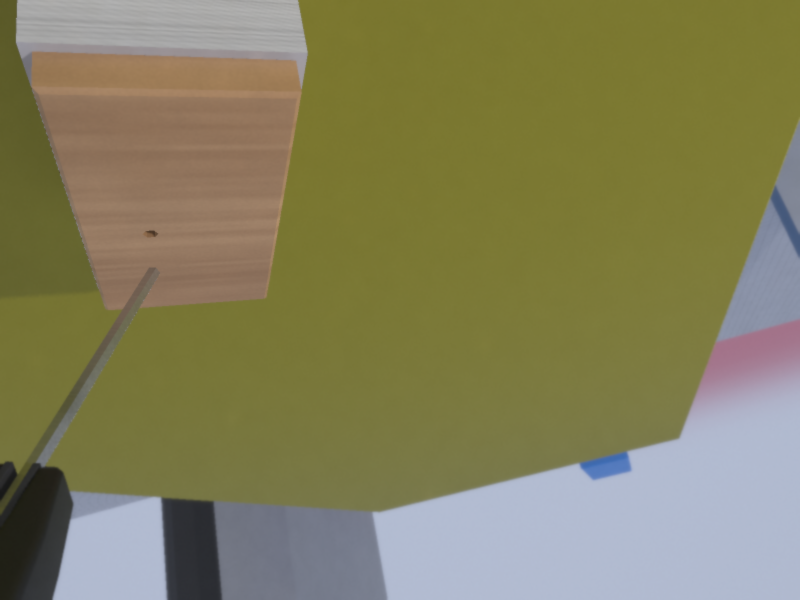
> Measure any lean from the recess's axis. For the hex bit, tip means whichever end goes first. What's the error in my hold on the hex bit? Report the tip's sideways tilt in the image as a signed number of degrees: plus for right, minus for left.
20°
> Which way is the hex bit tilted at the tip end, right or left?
Right
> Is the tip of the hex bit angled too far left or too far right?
Too far right
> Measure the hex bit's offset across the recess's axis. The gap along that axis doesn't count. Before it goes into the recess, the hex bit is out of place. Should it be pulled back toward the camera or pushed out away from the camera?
Pushed out
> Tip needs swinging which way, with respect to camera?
Toward the camera.
